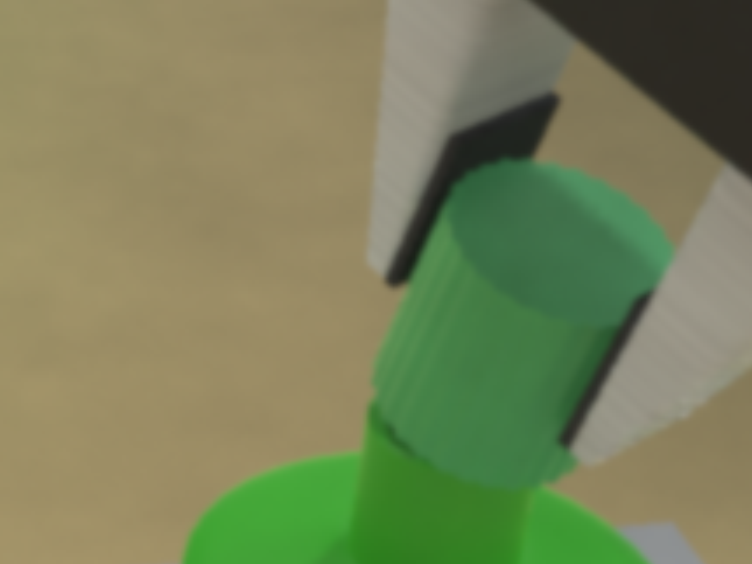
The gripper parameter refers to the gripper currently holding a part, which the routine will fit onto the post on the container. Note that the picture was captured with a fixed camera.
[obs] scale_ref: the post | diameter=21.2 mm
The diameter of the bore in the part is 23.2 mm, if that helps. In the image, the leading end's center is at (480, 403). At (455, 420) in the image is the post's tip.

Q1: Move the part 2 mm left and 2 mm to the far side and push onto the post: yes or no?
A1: No. Tilt the part's top 12° left and 11° to the far side, pivoting on its leading end. Then make that move, and slide it straight on.
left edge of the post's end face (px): (371, 405)
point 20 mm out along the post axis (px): (480, 277)
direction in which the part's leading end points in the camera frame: [-0.17, 0.69, 0.70]
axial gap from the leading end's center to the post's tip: 4 mm
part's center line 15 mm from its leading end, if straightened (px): (499, 294)
